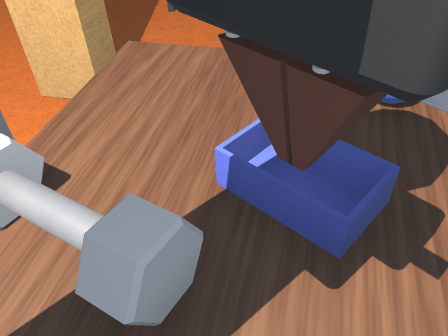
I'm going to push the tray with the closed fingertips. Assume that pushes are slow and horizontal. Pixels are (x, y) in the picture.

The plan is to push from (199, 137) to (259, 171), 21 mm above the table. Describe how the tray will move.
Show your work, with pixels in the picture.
In the picture, it goes mostly right.
The center of mass is at (301, 179). Projected to the push's height, it's at (302, 171).
The push's line passes below the center of mass.
Pushing right, below the center of mass, turns it counterclockwise.
Answer: It slides, and turns counterclockwise by about 10° (seen from above).
